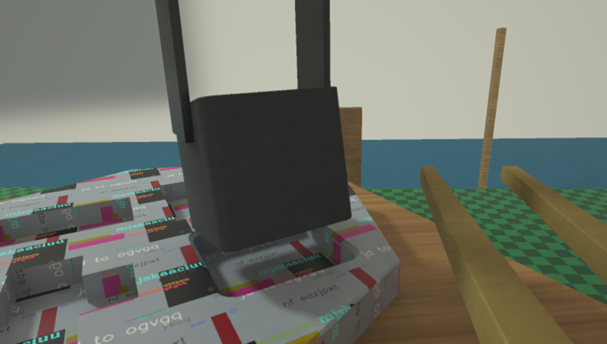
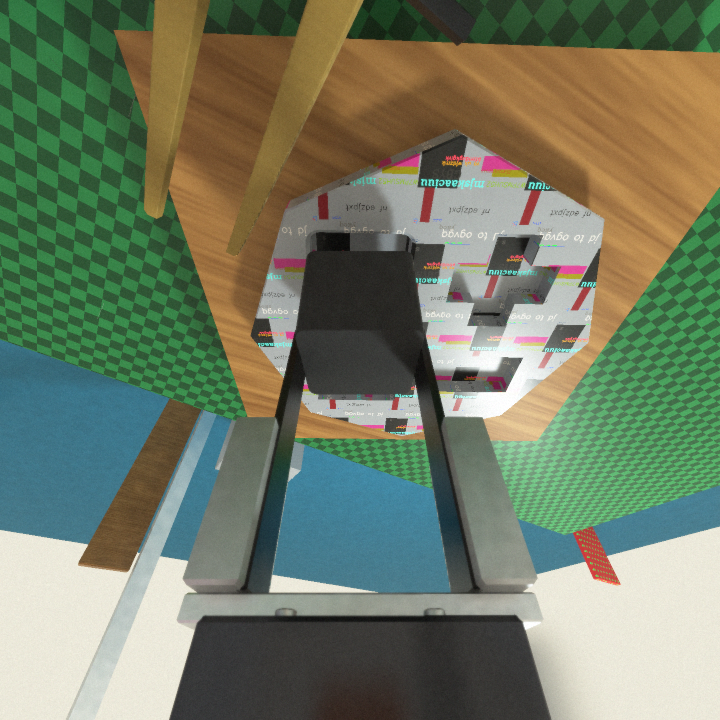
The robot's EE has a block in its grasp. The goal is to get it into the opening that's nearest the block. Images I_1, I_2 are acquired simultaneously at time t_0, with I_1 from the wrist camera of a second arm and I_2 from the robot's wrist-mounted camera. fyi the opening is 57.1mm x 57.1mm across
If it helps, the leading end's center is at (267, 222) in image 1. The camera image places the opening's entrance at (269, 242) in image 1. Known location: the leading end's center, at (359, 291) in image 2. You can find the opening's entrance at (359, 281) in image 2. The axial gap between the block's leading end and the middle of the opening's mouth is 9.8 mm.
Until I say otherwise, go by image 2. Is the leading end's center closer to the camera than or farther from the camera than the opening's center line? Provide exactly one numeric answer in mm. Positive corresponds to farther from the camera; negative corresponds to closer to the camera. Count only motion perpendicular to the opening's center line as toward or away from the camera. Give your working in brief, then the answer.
Image 2: leading end at (359, 291), opening at (359, 281)
Image 1: leading end at (267, 222), opening at (269, 242)
Let g be the gap along the axis, d the offset away from image 2's camera, and s the offset to the right in image 2
s ≈ 0.0 mm
In image 2 it looks 5.3 mm out along the axis: 0.49 g + 0.87 d = 5.3
In image 1 it looks 8.9 mm out along the axis: 0.88 g + 0.43 d - 0.18 s = 8.9
Solving: g = 9.8 mm, d = 0.5 mm
Answer: +0.5

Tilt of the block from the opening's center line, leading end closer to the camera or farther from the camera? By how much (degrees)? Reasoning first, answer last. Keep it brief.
Leading end at (359, 291)
50 mm back along its center line: (359, 362)
If it were straight, that would be at (359, 347)
The difference has a component of 15.8 px farther from the camera
At about 1.55 px/mm, that's 15.8 / 1.55 = 10.2 mm
Its back end leans asin(10.2 / 50) = 12° that way, so its leading end points closer to the camera
Answer: 12 deg closer

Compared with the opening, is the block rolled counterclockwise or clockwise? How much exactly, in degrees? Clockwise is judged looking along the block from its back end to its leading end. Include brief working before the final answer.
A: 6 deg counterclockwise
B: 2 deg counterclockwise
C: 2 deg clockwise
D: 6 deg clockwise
Across its leading end, its midline runs from (311, 291) to (407, 291)
Matched to the opening, that would run from (311, 290) to (407, 292)
So it's rolled about 2° counterclockwise
Answer: B
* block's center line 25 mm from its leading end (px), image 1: (259, 165)
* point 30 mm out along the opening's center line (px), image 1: (265, 178)
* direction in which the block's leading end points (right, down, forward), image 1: [0.13, 0.98, 0.12]
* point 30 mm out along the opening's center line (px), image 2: (359, 310)
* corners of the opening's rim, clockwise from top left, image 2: (308, 233), (413, 236), (401, 321), (315, 319)
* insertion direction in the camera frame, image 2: [0.00, -0.68, 0.73]
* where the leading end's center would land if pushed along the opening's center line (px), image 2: (359, 282)
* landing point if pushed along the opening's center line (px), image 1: (268, 242)
